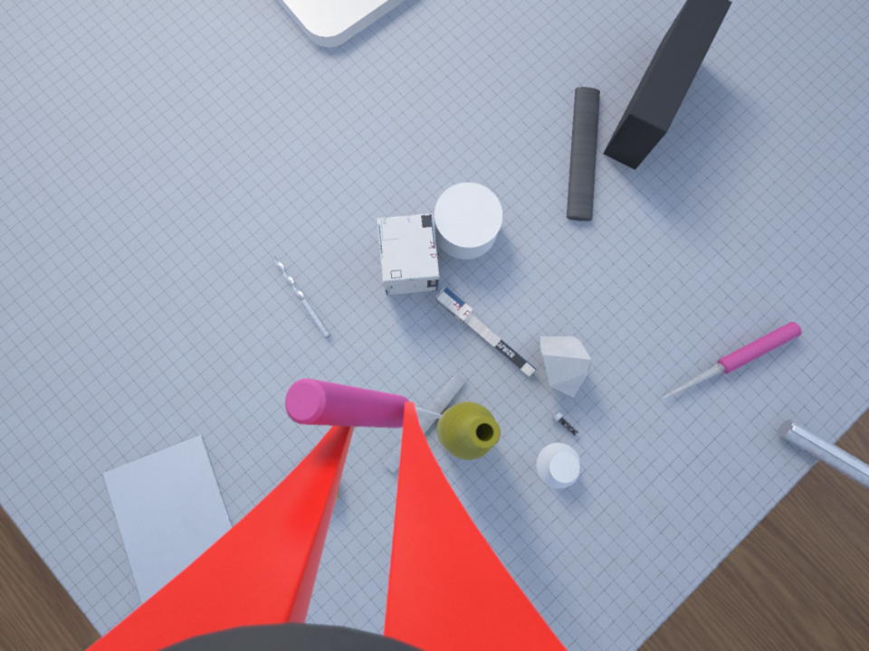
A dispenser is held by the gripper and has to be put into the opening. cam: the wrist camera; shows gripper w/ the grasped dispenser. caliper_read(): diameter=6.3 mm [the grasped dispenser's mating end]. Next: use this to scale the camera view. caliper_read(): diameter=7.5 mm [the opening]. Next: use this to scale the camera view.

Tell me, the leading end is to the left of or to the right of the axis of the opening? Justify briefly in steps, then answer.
Leading end at (440, 416), opening at (484, 432)
Gap along the axis ≈ 11.5 mm
Pushed straight in, it lands at (440, 416)
Its miss has a component of 44.6 px left
Scale that way ≈ 2.42 px/mm
Offset = 44.6 / 2.42 = 18.4 mm
Answer: Left

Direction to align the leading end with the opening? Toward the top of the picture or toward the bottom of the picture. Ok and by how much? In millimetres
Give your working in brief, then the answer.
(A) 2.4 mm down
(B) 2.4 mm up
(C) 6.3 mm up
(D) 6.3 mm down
Leading end at (440, 416), opening at (484, 432)
Gap along the axis ≈ 11.5 mm
Pushed straight in, it lands at (440, 416)
Its miss has a component of 15.5 px toward the top of the picture
Scale that way ≈ 2.45 px/mm
Offset = 15.5 / 2.45 = 6.3 mm
Answer: D

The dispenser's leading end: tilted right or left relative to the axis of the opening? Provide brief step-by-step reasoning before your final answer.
Leading end at (440, 416)
50 mm back along its center line: (393, 411)
If it were straight, that would be at (446, 413)
The difference has a component of 52.9 px left
At about 3.2 px/mm, that's 52.9 / 3.2 = 16.5 mm
Its rear end leans asin(16.5 / 50) = 19° that way, so its leading end points right
Answer: Right

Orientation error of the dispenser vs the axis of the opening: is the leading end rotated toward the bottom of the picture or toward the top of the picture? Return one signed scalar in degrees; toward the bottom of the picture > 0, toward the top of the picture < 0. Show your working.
Leading end at (440, 416)
50 mm back along its center line: (393, 411)
If it were straight, that would be at (446, 413)
The difference has a component of 2.9 px toward the top of the picture
At about 3.23 px/mm, that's 2.9 / 3.23 = 0.9 mm
Its rear end leans asin(0.9 / 50) = 1° that way, so its leading end points toward the bottom of the picture
Answer: +1

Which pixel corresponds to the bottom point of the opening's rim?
(484, 441)

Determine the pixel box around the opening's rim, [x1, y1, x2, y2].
[475, 423, 493, 441]

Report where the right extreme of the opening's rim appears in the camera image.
(493, 432)

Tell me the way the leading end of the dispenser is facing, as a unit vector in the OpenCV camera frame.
[0.31, 0.18, 0.93]
